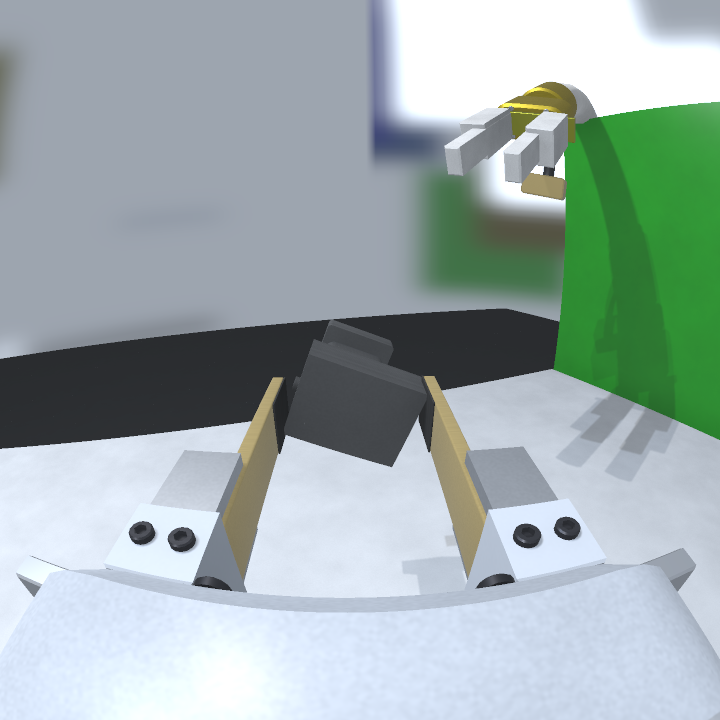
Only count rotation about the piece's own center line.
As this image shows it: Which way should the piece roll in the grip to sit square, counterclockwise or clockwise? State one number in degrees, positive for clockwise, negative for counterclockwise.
-21
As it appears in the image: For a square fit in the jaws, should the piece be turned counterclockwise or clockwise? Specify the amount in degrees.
counterclockwise, 21 degrees
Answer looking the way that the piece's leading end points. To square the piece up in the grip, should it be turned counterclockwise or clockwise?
counterclockwise
